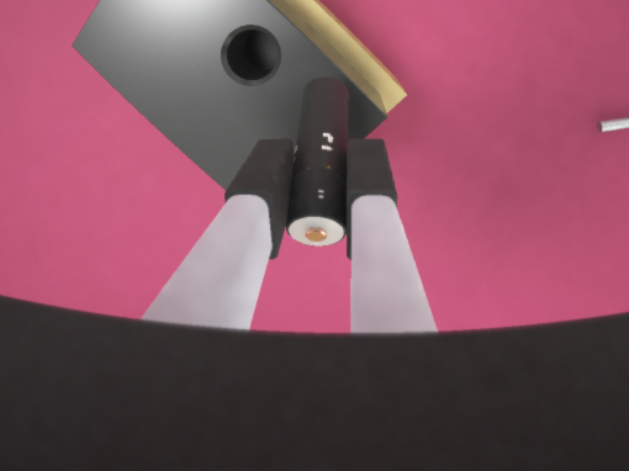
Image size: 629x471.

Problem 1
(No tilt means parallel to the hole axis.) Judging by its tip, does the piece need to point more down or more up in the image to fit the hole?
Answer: down
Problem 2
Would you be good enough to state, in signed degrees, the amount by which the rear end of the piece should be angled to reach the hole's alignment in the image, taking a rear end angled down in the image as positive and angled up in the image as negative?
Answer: -28°
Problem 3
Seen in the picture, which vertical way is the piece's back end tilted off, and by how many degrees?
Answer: Down, 28°
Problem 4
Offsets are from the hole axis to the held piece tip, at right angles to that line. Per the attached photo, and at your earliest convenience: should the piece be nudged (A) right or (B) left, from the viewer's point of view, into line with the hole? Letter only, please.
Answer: B
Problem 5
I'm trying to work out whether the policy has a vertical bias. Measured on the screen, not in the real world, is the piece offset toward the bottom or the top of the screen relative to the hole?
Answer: Bottom
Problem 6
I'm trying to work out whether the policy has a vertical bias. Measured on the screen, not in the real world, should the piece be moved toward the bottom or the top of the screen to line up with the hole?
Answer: Top
